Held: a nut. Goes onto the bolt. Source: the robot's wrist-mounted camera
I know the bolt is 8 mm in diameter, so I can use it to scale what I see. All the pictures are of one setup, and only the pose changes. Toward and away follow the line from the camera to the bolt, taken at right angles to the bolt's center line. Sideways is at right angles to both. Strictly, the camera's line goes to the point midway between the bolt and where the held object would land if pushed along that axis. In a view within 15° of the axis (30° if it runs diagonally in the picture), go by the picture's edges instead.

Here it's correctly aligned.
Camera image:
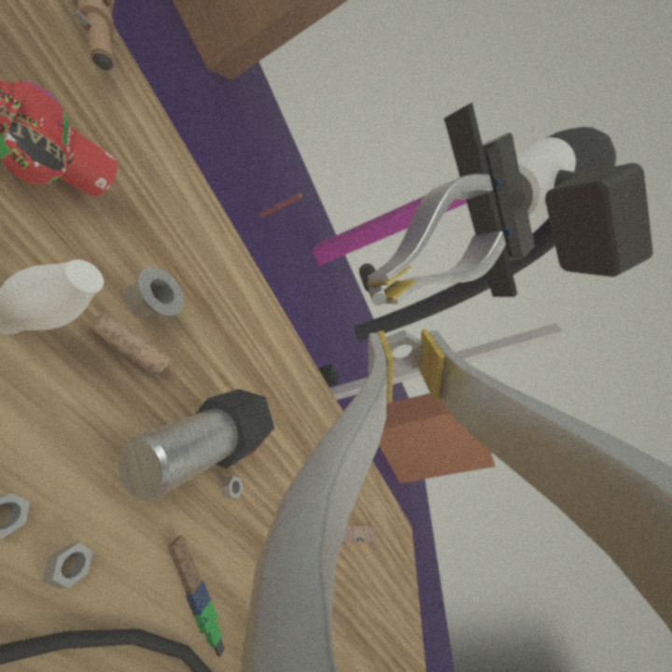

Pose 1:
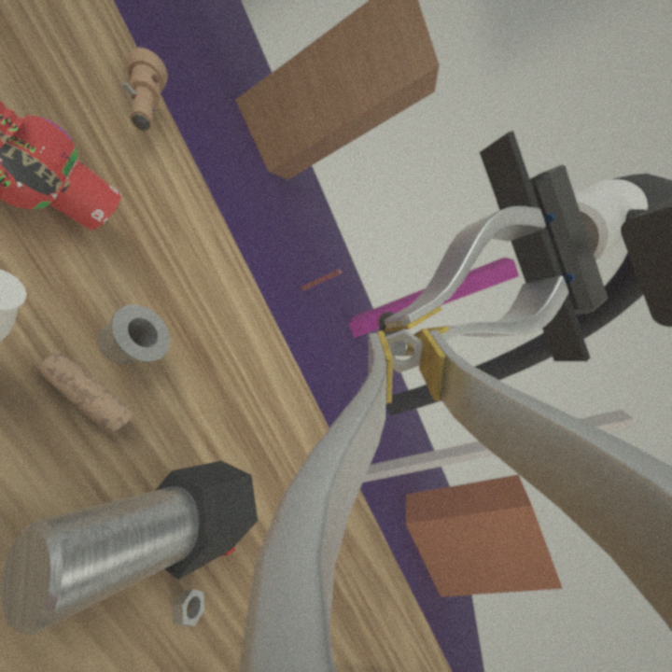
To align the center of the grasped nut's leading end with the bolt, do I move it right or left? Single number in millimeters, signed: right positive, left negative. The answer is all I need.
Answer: -1
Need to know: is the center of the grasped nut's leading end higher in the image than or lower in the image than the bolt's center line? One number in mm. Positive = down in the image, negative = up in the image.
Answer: -1
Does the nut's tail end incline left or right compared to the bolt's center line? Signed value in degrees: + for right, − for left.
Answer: -7
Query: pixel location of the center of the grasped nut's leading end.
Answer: (402, 348)

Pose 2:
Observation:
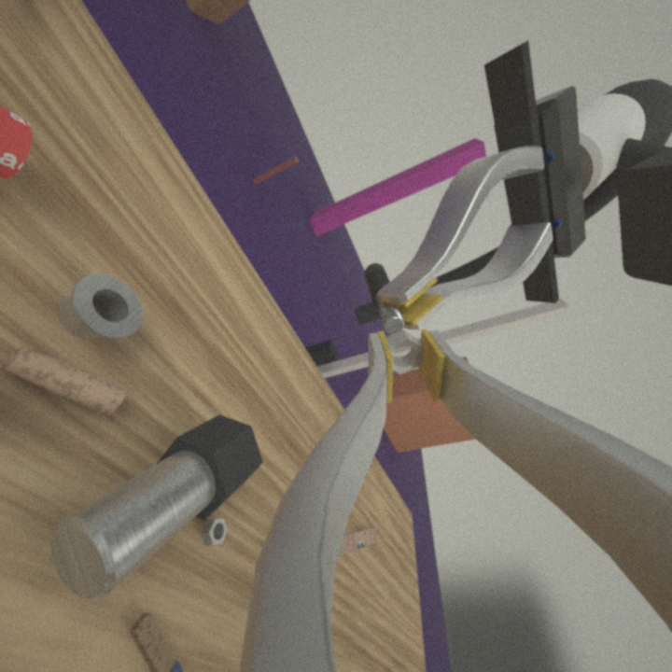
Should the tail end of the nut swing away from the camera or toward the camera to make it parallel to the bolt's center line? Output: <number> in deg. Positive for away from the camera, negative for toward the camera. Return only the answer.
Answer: 0
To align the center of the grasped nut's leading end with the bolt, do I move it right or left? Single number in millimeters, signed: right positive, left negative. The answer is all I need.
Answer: 1
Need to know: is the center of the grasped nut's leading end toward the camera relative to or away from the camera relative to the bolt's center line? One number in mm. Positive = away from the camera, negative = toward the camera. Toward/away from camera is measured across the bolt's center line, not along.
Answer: 2
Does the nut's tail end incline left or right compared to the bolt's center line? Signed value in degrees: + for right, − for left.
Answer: 3
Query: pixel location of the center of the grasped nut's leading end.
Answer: (399, 347)

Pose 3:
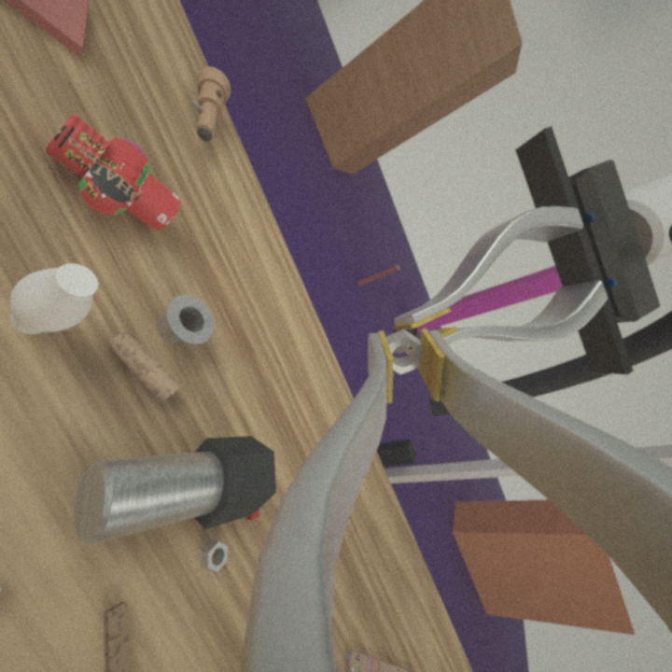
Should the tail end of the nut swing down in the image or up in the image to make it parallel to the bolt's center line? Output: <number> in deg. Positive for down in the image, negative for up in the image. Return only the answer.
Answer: -12
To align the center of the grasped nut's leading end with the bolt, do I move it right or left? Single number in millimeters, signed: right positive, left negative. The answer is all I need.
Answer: -2
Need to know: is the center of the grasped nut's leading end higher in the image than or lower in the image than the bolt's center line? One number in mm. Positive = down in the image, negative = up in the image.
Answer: -2
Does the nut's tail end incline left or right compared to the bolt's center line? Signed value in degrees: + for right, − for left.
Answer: 17
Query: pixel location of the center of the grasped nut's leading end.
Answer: (400, 347)

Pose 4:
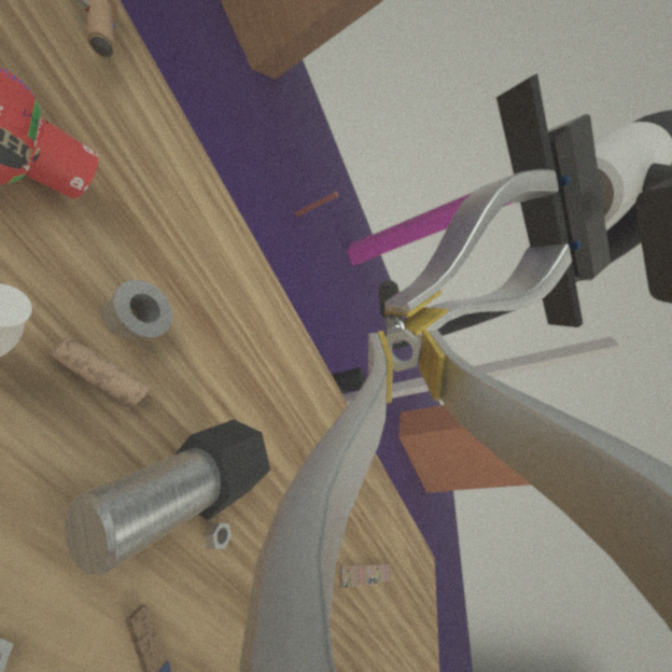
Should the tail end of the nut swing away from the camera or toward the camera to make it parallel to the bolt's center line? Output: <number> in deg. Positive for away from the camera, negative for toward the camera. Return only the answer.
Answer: 21
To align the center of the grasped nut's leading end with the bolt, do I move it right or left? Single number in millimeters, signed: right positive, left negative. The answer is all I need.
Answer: -2
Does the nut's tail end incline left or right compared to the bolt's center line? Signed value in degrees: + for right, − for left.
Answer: -12
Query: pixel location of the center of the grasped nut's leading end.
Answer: (403, 348)

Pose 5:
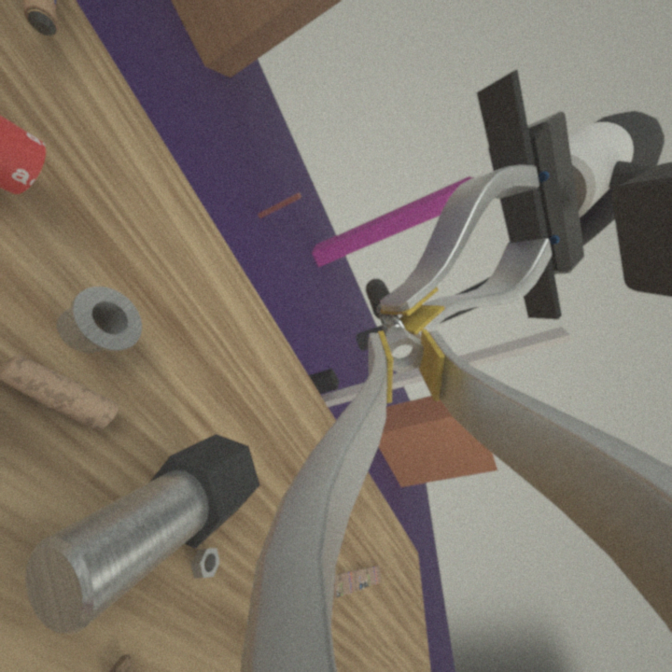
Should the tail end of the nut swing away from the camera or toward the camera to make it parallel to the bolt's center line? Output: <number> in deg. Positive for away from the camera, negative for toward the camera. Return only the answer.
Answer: 0
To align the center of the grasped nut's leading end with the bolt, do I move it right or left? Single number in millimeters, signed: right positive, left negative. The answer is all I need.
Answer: 1
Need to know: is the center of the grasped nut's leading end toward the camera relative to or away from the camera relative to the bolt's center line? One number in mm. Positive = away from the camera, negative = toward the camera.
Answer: 1
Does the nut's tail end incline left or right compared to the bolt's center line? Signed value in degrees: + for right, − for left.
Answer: 0
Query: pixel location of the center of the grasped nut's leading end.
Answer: (400, 347)

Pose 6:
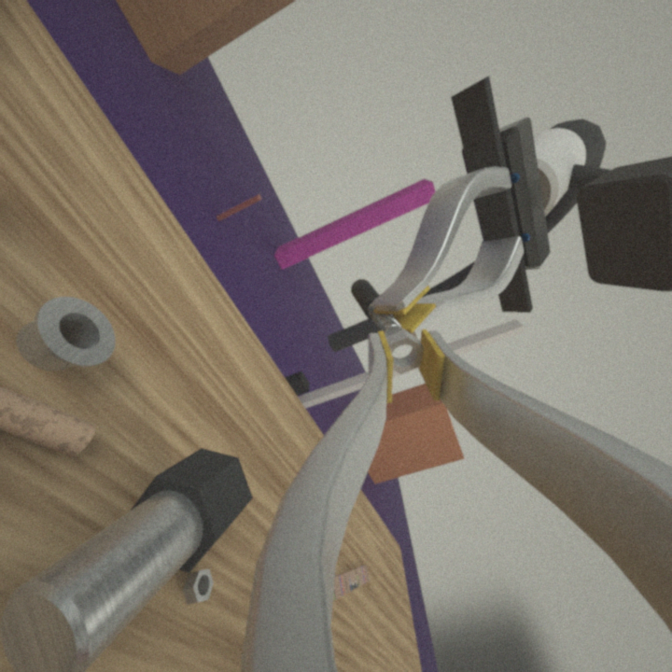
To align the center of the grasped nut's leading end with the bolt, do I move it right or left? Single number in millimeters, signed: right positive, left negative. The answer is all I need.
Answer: 1
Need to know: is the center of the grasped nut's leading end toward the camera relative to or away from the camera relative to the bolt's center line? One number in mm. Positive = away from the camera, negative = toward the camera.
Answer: 1
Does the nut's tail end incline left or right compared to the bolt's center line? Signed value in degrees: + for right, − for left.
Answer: -6
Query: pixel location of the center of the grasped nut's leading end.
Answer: (400, 347)
